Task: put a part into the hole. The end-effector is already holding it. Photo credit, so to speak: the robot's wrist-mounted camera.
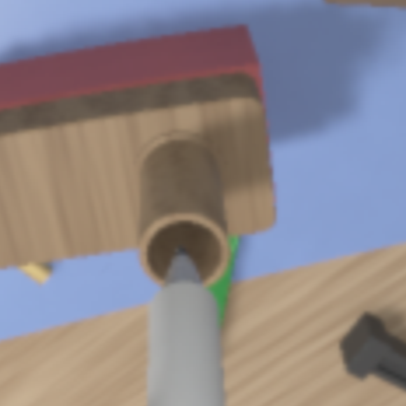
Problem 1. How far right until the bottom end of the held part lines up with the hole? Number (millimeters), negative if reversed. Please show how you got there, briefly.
Leading end at (181, 248), hole at (184, 254)
Gap along the axis ≈ 10.4 mm
Pushed straight in, it lands at (180, 227)
Its miss has a component of 2.7 px left
Scale that way ≈ 4.08 px/mm
Offset = 2.7 / 4.08 = 0.7 mm
Final answer: +0.7

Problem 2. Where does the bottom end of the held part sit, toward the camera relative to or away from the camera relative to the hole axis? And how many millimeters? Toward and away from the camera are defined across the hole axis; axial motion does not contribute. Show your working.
Leading end at (181, 248), hole at (184, 254)
Gap along the axis ≈ 10.4 mm
Pushed straight in, it lands at (180, 227)
Its miss has a component of 27.4 px toward the camera
Scale that way ≈ 3.53 px/mm
Offset = 27.4 / 3.53 = 7.8 mm
Final answer: Toward, 7.8 mm

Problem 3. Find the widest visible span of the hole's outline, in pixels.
77 px

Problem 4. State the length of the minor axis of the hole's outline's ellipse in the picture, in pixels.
65 px

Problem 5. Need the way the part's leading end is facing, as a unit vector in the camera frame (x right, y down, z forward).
[0.04, -0.66, 0.75]

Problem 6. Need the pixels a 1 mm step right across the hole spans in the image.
4.0

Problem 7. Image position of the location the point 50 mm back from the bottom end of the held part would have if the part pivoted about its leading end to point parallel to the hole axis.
(187, 380)

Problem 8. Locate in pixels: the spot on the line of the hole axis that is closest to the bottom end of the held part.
(185, 276)
